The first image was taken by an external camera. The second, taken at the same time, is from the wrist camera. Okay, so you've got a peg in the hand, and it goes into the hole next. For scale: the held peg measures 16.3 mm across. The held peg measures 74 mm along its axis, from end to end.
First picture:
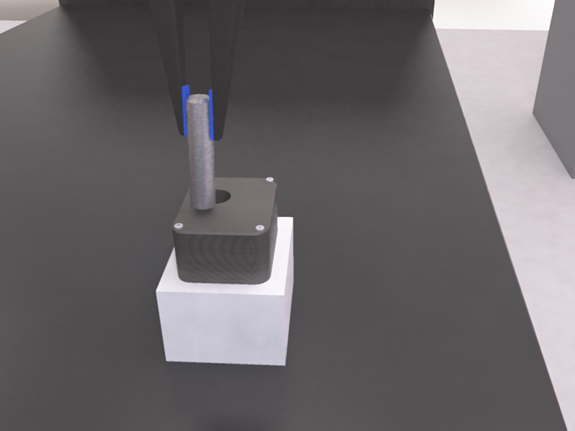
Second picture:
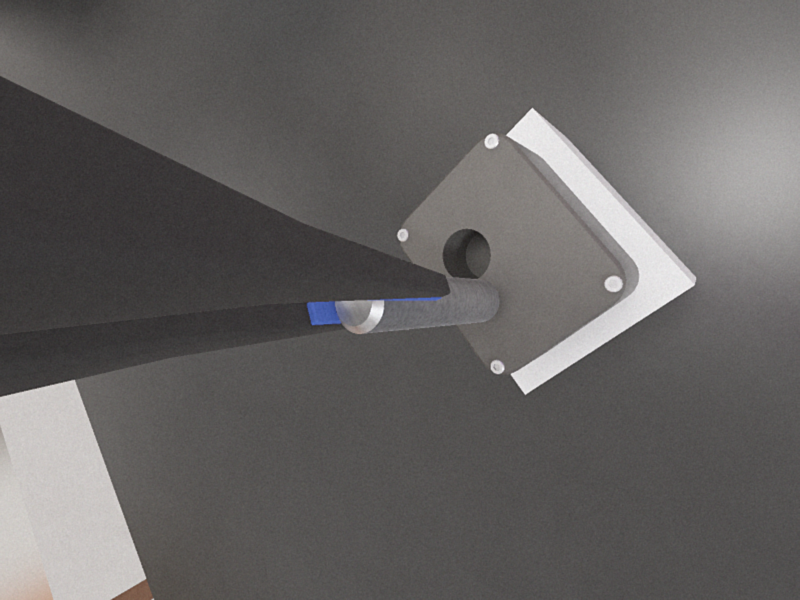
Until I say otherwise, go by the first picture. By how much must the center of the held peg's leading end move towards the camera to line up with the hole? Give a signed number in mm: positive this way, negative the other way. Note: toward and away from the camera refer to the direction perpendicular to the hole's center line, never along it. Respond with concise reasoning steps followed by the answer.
The first picture: tip at (203, 206), hole at (215, 196)
The second picture: tip at (481, 300), hole at (465, 255)
Let g be the gap along the axis, d the offset away from the first picture's camera, and s the offset to the right in the first picture
s ≈ -9.0 mm
In the first picture it looks -6.1 mm out along the axis: 0.88 g + 0.47 d + 0.01 s = -6.1
In the second picture it looks 17.5 mm across the axis (down is positive): -0.61 d - 0.79 s = 17.5
Solving: g = 2.3 mm, d = -17.0 mm
Answer: -17.0
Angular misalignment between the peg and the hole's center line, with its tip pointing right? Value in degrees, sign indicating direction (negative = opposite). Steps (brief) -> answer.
Tip at (203, 206)
50 mm back along its center line: (200, 134)
If it were straight, that would be at (196, 136)
The difference has a component of 3.9 px right
At about 1.61 px/mm, that's 3.9 / 1.61 = 2.4 mm
Its tail end leans asin(2.4 / 50) = 3° that way, so its tip points left
Answer: -3
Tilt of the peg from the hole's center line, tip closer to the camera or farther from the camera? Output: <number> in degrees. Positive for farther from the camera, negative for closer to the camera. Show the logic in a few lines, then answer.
If it were straight, the peg would be seen about 61° from end-on
It's seen about 65° from end-on
Its tail end leans 65 - 61 = 4° farther from the camera, so its tip points closer to the camera
Answer: -4
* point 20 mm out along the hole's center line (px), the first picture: (213, 170)
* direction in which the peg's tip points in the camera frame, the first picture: [-0.03, 0.90, 0.43]
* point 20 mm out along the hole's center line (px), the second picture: (441, 255)
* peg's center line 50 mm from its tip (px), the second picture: (408, 301)
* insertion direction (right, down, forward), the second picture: [0.56, -0.09, 0.83]
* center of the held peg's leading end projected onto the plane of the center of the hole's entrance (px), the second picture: (483, 300)
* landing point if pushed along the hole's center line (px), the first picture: (203, 209)
